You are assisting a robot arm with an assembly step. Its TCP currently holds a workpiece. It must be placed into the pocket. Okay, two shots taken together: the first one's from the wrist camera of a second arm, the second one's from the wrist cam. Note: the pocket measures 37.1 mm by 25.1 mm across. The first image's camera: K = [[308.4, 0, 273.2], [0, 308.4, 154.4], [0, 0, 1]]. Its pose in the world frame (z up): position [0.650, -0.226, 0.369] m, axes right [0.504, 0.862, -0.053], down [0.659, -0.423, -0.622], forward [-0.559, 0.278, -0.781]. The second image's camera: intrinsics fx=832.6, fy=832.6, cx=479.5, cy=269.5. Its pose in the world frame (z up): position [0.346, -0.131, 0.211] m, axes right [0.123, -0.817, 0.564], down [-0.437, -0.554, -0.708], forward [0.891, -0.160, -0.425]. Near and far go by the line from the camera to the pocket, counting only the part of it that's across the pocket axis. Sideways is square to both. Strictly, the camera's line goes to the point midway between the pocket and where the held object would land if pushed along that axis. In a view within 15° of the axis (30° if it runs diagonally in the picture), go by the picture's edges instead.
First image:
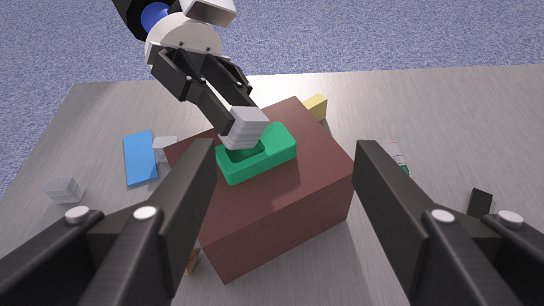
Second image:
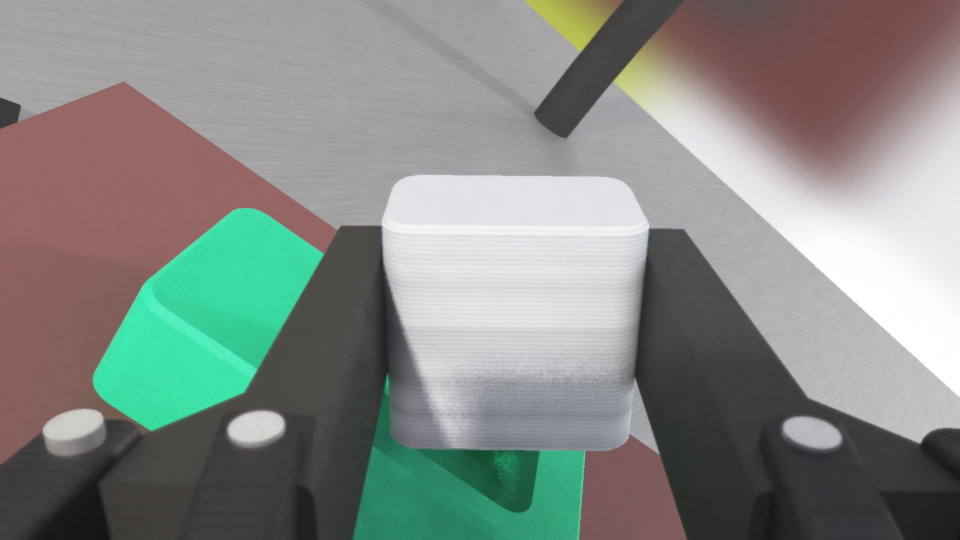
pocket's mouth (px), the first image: (245, 148)
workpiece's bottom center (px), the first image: (236, 141)
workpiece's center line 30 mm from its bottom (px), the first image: (249, 117)
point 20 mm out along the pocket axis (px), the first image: (242, 135)
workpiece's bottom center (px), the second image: (508, 408)
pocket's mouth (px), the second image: (446, 413)
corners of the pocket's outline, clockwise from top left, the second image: (375, 315), (543, 430), (528, 524), (330, 392)
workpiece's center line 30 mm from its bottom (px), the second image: (512, 229)
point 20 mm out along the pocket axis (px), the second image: (516, 332)
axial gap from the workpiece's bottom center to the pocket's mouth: 10 mm
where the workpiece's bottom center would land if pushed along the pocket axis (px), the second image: (471, 449)
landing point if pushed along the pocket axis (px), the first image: (237, 148)

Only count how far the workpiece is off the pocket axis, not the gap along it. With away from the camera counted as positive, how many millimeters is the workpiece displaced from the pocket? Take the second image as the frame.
-3 mm

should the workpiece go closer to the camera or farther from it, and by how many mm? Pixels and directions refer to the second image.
farther from the camera, 3 mm

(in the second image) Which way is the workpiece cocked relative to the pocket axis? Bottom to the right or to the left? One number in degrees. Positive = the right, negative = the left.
34

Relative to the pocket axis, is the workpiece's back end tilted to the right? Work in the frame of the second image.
no

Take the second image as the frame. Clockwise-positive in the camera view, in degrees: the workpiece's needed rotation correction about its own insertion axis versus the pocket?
8°

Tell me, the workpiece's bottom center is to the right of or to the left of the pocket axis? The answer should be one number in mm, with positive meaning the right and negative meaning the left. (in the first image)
-7
